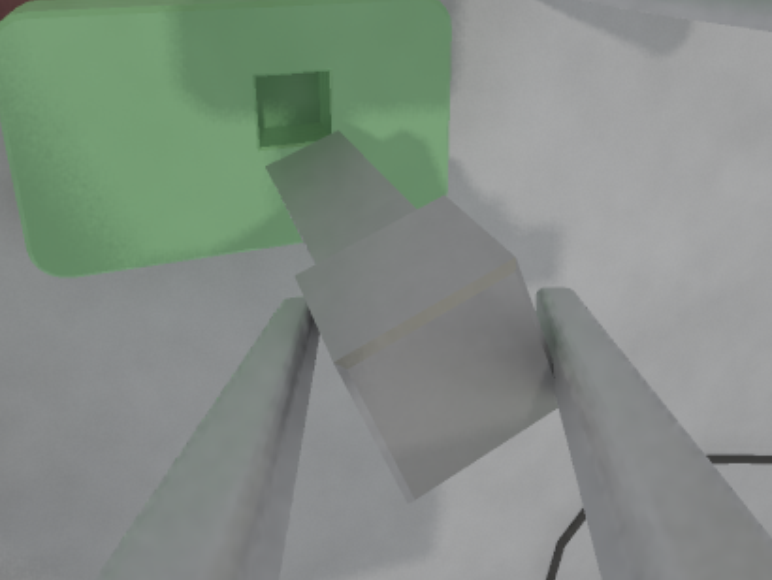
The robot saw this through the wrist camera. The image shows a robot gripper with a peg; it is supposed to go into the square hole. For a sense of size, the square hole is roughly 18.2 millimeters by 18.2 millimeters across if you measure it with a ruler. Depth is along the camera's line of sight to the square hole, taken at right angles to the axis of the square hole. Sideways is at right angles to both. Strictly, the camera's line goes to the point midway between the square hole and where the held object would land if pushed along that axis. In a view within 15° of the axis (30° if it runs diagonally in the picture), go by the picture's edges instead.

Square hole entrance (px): [295, 110]
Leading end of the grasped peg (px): [318, 181]
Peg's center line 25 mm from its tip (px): [350, 227]
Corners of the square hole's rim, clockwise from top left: [255, 77], [329, 71], [332, 140], [260, 148]
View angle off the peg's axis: 24.0 deg
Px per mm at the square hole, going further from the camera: 3.8
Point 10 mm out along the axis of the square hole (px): [302, 122]
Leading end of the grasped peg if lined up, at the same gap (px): [316, 148]
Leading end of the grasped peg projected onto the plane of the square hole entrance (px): [296, 139]
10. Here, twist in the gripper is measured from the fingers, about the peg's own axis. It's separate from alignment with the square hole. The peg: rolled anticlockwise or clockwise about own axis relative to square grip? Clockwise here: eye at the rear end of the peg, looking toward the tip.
Anticlockwise
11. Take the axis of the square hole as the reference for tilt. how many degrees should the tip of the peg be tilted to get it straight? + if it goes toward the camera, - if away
+1.9°
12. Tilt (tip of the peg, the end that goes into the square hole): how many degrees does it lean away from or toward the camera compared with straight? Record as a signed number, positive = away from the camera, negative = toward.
1.9°
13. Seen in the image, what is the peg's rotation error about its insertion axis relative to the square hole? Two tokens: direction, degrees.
anticlockwise 20.5
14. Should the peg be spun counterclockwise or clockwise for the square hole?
Clockwise
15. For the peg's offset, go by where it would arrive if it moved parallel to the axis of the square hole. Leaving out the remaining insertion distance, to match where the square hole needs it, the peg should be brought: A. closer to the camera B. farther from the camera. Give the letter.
A
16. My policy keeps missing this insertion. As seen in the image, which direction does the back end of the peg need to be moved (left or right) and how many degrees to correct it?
Left, 3.3 degrees
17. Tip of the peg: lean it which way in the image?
Right
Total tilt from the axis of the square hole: 3.8 deg
